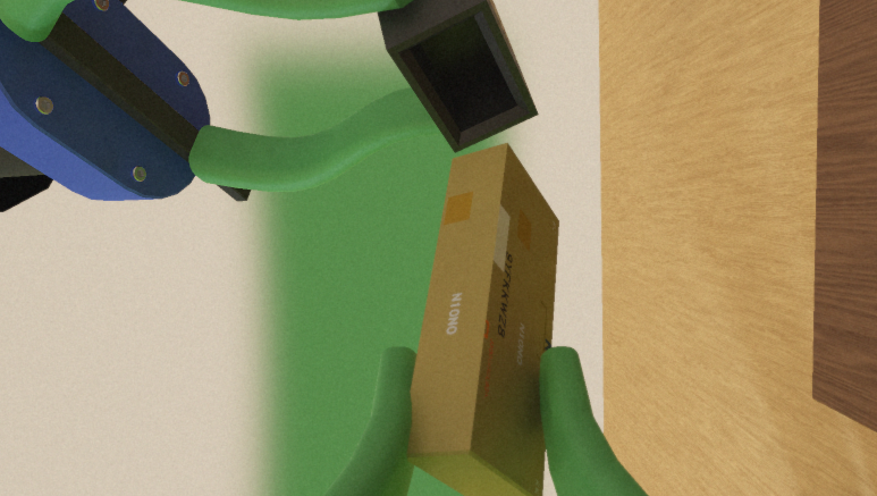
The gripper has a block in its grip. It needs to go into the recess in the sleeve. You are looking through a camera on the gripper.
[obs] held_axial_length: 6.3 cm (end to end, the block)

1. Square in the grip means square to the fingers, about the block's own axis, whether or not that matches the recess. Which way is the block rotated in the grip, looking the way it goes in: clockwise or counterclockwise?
counterclockwise

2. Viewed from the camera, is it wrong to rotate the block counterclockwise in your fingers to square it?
Yes

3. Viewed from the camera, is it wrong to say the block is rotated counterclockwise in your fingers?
No

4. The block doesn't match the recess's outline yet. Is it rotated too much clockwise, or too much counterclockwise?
It's rotated too much counterclockwise.

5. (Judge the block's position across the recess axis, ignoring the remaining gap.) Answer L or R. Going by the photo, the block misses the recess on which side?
R

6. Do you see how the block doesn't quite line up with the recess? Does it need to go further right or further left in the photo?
It needs to go further left.

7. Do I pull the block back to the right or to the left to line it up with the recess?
left

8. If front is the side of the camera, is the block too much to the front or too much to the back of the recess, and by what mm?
Too much to the back, 8.1 mm.

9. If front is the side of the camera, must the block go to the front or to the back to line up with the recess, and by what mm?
To the front, 8.1 mm.

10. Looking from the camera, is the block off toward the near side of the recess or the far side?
Far side

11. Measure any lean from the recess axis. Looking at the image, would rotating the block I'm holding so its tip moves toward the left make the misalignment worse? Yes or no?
No
